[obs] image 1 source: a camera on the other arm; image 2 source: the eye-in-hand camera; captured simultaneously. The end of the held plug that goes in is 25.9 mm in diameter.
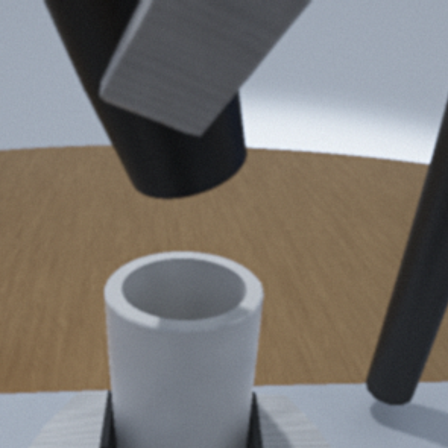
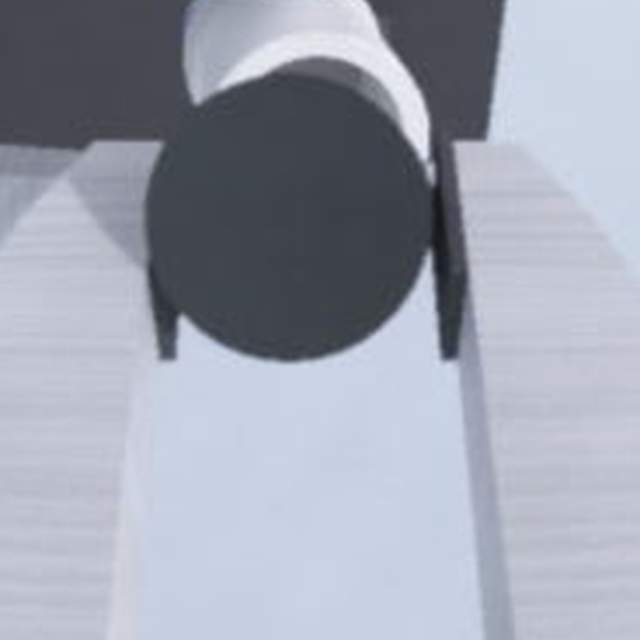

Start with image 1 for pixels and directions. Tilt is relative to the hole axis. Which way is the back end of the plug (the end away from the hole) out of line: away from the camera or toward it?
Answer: Toward it
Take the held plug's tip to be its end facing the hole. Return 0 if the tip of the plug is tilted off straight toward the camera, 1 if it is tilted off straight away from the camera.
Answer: 1
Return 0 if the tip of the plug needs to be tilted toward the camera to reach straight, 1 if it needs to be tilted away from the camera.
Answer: 0
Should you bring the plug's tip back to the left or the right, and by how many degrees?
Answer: The left, 16°
